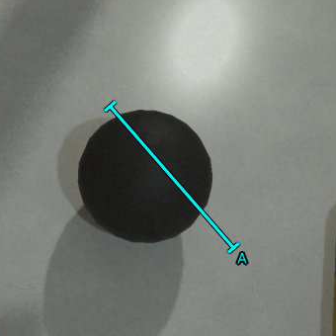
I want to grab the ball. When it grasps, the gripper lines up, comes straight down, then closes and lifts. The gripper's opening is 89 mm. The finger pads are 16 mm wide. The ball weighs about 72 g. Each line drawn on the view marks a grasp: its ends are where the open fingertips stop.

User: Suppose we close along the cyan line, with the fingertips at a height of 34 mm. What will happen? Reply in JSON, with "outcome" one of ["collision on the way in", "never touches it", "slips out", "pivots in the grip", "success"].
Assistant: {"outcome": "success"}
